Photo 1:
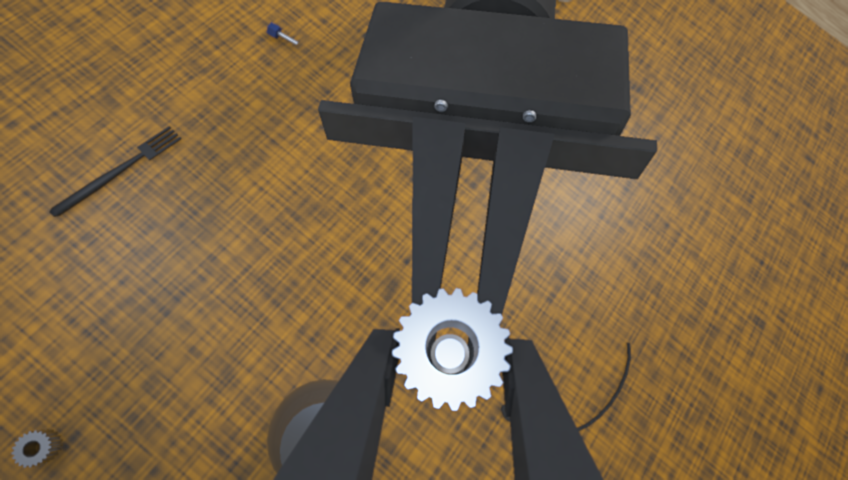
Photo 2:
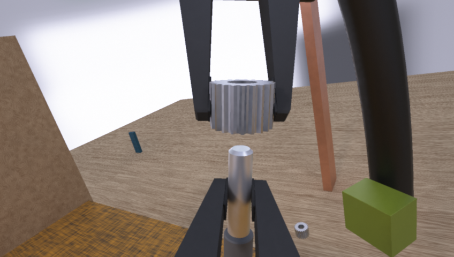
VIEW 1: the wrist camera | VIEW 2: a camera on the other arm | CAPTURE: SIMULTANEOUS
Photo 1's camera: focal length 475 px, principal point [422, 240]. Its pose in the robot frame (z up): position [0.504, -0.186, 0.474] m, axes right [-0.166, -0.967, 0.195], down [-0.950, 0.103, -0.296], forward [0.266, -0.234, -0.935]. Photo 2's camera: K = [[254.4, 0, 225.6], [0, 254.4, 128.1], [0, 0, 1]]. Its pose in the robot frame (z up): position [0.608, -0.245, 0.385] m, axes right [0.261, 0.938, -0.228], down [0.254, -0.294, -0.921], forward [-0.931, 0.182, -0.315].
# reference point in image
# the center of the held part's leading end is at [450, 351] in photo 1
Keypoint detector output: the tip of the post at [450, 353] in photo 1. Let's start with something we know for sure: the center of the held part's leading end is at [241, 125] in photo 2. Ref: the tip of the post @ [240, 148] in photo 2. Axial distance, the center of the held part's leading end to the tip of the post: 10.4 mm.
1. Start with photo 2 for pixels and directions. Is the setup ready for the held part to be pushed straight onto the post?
Yes. It's lined up and straight, so guide it straight on.
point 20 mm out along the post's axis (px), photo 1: [450, 349]
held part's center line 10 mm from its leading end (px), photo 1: [451, 349]
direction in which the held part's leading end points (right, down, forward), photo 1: [0.04, 0.28, 0.96]
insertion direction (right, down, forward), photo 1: [0.05, 0.28, 0.96]
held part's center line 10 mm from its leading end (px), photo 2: [241, 102]
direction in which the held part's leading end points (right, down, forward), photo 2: [0.00, 0.96, 0.28]
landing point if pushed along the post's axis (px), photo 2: [240, 148]
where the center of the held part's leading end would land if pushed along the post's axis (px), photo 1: [450, 353]
